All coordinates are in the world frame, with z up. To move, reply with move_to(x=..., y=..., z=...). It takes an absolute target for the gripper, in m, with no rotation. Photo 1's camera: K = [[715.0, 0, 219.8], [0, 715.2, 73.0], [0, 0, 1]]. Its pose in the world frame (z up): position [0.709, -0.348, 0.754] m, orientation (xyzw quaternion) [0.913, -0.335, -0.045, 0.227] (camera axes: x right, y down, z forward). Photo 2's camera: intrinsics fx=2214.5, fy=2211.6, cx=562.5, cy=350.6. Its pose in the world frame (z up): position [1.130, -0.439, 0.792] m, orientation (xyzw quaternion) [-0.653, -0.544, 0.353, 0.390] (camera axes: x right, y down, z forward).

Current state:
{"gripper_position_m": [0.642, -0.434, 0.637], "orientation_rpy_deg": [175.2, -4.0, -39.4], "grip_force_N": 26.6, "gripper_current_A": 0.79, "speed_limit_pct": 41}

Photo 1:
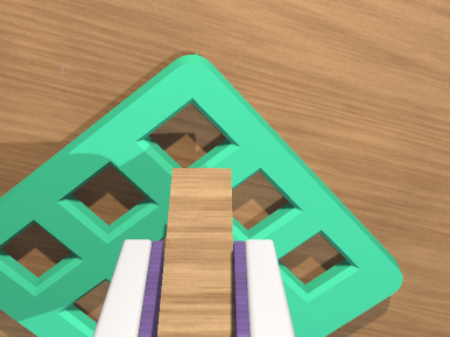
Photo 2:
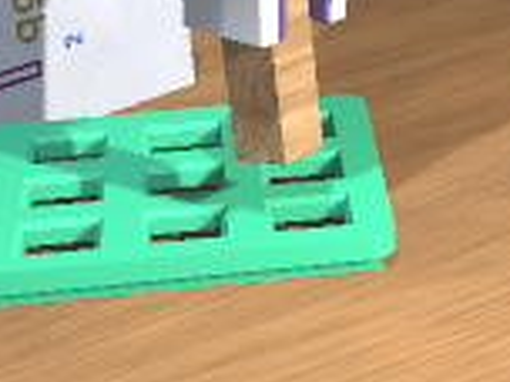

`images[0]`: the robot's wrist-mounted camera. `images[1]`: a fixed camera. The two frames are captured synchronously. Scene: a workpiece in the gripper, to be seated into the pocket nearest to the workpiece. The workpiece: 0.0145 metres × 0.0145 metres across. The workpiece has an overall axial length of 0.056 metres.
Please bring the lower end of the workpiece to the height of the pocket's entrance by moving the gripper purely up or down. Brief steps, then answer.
Now at [0.642, -0.434, 0.637]
Move by [0.000, 0.000, -0.015]
x: 0.642 + 0.000 = 0.642
y: -0.434 + 0.000 = -0.434
z: 0.637 - 0.015 = 0.622
Final answer: move_to(x=0.642, y=-0.434, z=0.622)
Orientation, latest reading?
[175.2, -4.0, -39.4]
